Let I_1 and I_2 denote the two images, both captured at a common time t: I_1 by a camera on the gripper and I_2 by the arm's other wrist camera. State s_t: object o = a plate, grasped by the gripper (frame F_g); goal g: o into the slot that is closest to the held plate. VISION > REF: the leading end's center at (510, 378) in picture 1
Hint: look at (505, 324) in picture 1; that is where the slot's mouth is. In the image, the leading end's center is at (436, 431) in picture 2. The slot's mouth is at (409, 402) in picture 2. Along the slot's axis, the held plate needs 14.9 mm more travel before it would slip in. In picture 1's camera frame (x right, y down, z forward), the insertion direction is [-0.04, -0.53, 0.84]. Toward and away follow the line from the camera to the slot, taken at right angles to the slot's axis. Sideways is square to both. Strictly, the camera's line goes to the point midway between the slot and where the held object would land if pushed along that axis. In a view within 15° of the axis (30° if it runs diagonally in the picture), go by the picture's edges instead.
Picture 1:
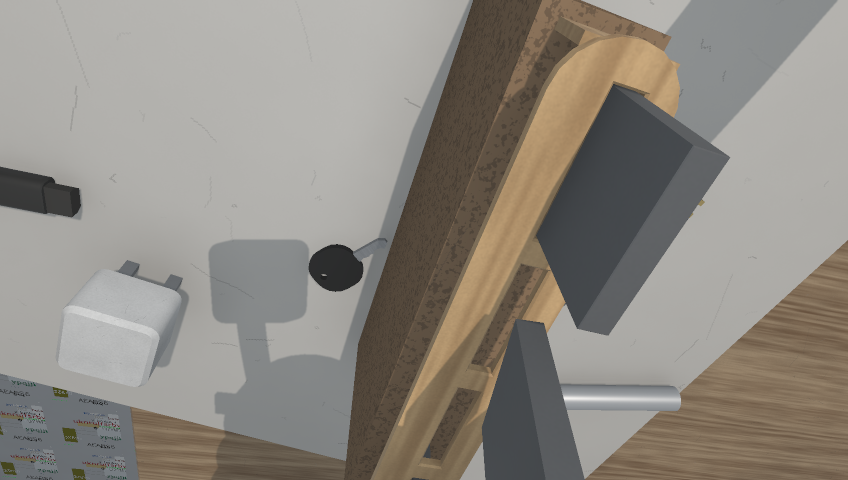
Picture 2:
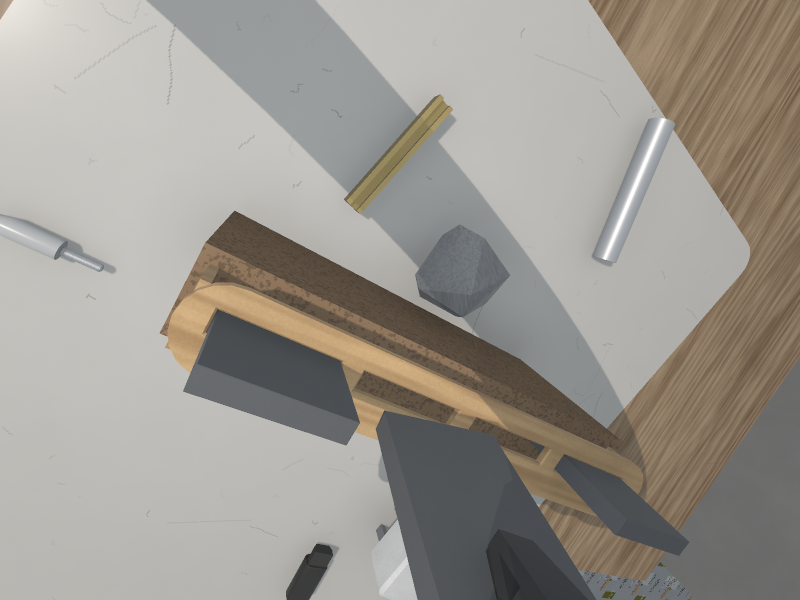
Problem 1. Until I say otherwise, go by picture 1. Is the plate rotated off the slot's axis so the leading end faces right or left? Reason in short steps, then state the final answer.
Leading end at (510, 378)
20 mm back along its center line: (520, 446)
If it were straight, that would be at (527, 448)
The difference has a component of 6.2 px left
At about 4.57 px/mm, that's 6.2 / 4.57 = 1.4 mm
Its tail end leans asin(1.4 / 20) = 4° that way, so its leading end points right
Final answer: right
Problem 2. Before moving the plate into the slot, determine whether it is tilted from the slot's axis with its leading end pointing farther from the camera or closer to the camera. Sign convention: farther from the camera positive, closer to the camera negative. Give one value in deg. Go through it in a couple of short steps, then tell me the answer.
Leading end at (510, 378)
20 mm back along its center line: (520, 446)
If it were straight, that would be at (527, 448)
The difference has a component of 3.4 px closer to the camera
At about 2.77 px/mm, that's 3.4 / 2.77 = 1.2 mm
Its tail end leans asin(1.2 / 20) = 3° that way, so its leading end points farther from the camera
Final answer: 3
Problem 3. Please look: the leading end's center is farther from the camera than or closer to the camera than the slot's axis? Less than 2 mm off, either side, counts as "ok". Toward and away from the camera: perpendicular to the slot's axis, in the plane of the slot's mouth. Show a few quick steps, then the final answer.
Picture 1: leading end at (510, 378), slot at (505, 324)
Picture 2: leading end at (436, 431), slot at (409, 402)
Let g be the gap along the axis, d the offset away from picture 1's camera, and s the offset to the right in picture 1
s ≈ -2.3 mm
In picture 1 it looks 13.3 mm out along the axis: 0.69 g + 0.73 d + 0.01 s = 13.3
In picture 2 it looks 3.0 mm across the axis (right is positive): 0.91 d + 0.4 s = 3.0
Solving: g = 14.8 mm, d = 4.3 mm
Final answer: farther
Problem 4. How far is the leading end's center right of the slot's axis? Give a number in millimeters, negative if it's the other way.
-2.3
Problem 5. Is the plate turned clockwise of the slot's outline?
No.
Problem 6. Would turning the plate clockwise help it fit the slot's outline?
Yes.
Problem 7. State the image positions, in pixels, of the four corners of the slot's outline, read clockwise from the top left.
(521, 265), (548, 272), (492, 375), (468, 370)
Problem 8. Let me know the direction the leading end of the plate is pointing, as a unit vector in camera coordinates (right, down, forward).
[0.04, -0.50, 0.87]
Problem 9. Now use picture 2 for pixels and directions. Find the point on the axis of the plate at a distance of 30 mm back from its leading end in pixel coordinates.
(473, 513)
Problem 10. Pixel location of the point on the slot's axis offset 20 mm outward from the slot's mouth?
(429, 438)
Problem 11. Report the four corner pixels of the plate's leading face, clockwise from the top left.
(384, 409), (493, 434), (483, 451), (375, 428)
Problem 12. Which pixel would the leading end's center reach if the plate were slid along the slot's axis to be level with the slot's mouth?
(421, 405)
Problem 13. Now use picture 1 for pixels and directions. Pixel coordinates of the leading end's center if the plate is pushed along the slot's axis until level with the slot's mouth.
(500, 337)
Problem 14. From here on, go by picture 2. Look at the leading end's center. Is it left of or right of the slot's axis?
right
